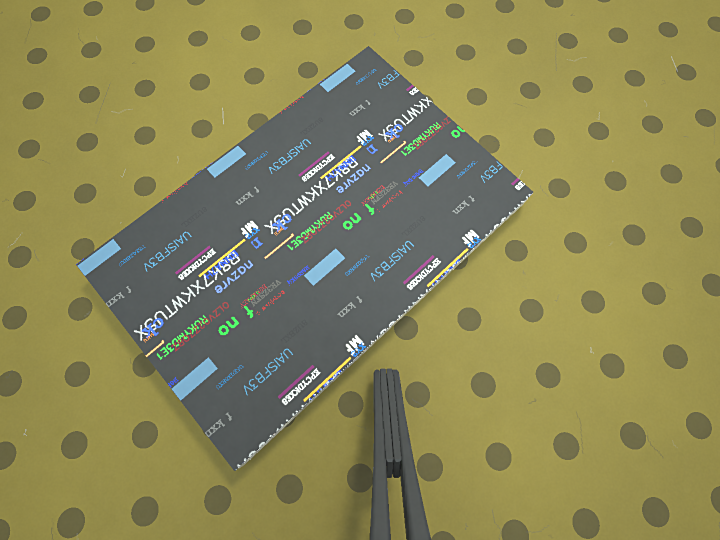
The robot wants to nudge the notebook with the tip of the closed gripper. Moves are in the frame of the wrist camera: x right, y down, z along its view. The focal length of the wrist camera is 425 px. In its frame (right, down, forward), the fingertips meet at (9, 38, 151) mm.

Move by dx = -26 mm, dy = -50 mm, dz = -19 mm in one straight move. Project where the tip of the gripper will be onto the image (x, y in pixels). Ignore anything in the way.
(305, 231)

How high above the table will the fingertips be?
37 mm

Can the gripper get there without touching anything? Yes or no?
No
